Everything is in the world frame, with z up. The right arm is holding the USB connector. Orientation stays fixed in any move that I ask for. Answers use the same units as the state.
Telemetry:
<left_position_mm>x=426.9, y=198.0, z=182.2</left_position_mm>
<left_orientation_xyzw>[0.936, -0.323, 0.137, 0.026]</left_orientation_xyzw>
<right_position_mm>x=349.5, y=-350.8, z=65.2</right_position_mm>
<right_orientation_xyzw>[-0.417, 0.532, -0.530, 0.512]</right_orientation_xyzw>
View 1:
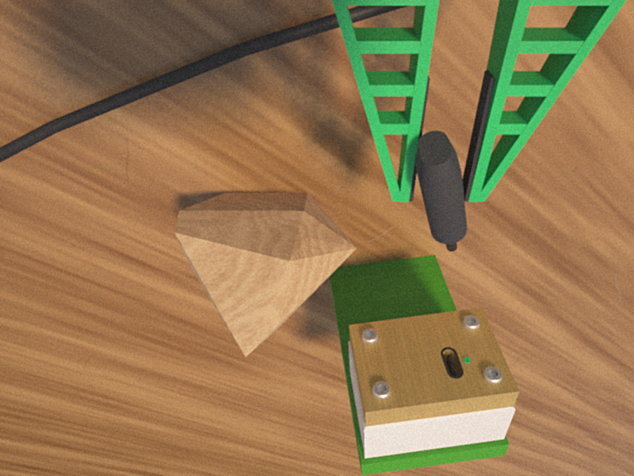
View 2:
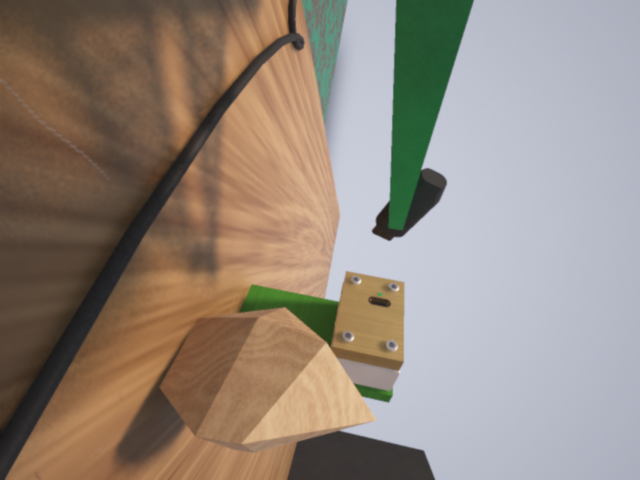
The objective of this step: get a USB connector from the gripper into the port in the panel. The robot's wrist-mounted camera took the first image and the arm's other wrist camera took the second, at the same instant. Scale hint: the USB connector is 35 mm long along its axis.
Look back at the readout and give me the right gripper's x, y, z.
x=349.5, y=-350.8, z=65.2
